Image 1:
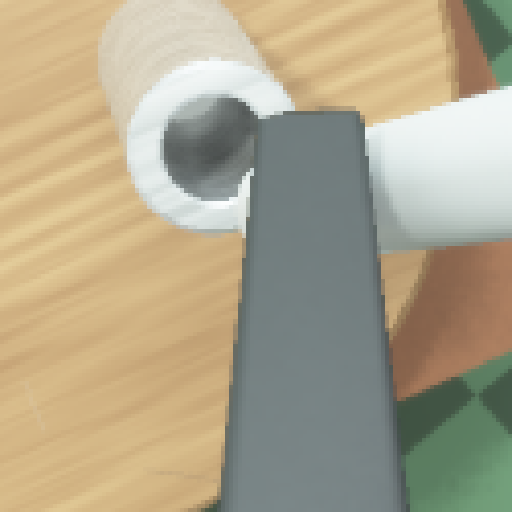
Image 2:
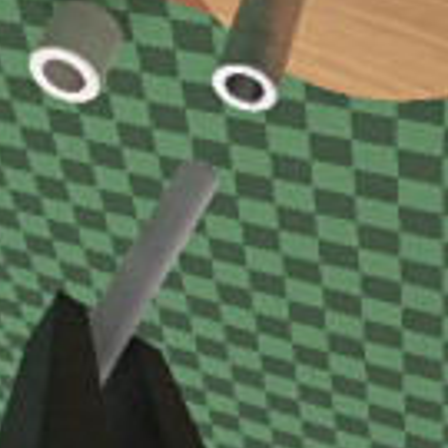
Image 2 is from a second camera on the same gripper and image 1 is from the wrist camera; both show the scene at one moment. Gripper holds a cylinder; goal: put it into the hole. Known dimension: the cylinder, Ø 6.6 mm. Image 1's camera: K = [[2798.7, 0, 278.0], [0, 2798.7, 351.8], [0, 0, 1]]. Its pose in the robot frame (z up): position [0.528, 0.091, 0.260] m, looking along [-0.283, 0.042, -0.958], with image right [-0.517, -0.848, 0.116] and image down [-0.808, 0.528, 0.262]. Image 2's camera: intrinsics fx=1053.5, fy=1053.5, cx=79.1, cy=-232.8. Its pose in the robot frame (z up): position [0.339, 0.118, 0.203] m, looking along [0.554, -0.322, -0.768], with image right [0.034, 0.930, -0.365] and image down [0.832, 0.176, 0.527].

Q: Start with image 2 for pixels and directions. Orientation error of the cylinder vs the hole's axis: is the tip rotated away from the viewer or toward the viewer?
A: Toward
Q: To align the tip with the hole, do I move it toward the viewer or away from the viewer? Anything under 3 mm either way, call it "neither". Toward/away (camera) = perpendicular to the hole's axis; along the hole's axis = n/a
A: neither
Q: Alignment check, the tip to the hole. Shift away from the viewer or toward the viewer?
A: Away
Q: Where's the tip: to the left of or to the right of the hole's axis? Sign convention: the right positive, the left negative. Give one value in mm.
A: -2.3
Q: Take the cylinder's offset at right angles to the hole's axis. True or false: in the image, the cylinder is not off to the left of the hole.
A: False
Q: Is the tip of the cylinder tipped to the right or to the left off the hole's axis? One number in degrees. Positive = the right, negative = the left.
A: 11
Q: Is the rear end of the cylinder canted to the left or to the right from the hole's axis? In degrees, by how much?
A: 11 degrees left
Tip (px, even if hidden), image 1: (287, 208)
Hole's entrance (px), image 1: (216, 149)
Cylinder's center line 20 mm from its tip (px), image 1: (373, 191)
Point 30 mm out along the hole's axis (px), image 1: (267, 254)
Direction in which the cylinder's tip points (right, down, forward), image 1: [-0.22, -0.01, 0.98]
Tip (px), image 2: (203, 168)
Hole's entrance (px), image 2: (244, 88)
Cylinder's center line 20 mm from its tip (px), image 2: (138, 278)
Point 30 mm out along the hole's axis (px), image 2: (196, 237)
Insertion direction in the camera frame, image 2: [0.36, -0.53, 0.77]
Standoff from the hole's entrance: 18.9 mm
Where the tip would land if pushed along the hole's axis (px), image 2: (232, 80)
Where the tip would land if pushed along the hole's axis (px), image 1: (253, 147)
